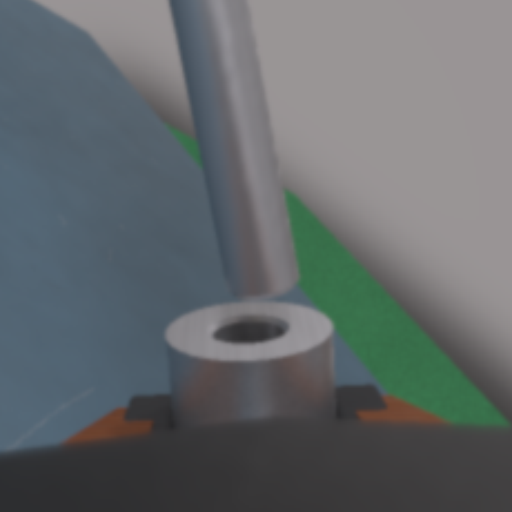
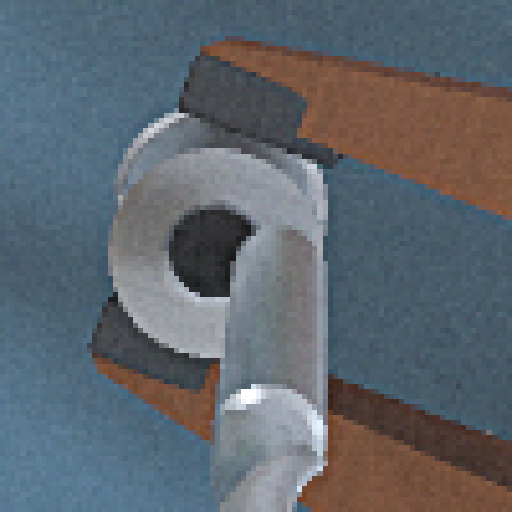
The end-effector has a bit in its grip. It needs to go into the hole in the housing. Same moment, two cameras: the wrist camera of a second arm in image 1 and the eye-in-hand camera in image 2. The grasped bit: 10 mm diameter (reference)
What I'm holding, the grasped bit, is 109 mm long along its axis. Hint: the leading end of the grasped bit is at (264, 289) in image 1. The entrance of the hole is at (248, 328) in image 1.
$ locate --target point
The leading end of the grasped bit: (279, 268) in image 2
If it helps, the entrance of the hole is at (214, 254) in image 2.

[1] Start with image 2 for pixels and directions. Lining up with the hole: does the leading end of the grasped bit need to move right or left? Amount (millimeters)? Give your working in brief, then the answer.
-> Leading end at (279, 268), hole at (214, 254)
Gap along the axis ≈ 8.0 mm
Pushed straight in, it lands at (278, 253)
Its miss has a component of 63.1 px right
Scale that way ≈ 8.88 px/mm
Offset = 63.1 / 8.88 = 7.1 mm
Answer: left, 7.1 mm

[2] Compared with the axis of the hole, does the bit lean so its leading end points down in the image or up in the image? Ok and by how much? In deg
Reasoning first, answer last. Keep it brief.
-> Leading end at (279, 268)
50 mm back along its center line: (268, 447)
If it were straight, that would be at (288, 382)
The difference has a component of 66.4 px down in the image
At about 11.05 px/mm, that's 66.4 / 11.05 = 6.0 mm
Its back end leans asin(6.0 / 50) = 7° that way, so its leading end points up in the image
Answer: up, 7°

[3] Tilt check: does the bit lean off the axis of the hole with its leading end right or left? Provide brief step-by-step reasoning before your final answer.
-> Leading end at (279, 268)
50 mm back along its center line: (268, 447)
If it were straight, that would be at (288, 382)
The difference has a component of 18.6 px left
At about 11.53 px/mm, that's 18.6 / 11.53 = 1.6 mm
Its back end leans asin(1.6 / 50) = 2° that way, so its leading end points right
Answer: right

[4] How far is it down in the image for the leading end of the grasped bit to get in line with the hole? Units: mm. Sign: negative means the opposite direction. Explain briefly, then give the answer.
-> Leading end at (279, 268), hole at (214, 254)
Gap along the axis ≈ 8.0 mm
Pushed straight in, it lands at (278, 253)
Its miss has a component of 2.1 px up in the image
Scale that way ≈ 8.63 px/mm
Offset = 2.1 / 8.63 = 0.2 mm
Answer: 0.2
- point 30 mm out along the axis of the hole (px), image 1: (235, 125)
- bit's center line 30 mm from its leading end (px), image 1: (222, 74)
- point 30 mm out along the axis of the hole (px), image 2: (211, 312)
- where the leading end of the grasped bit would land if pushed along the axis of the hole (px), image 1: (267, 344)
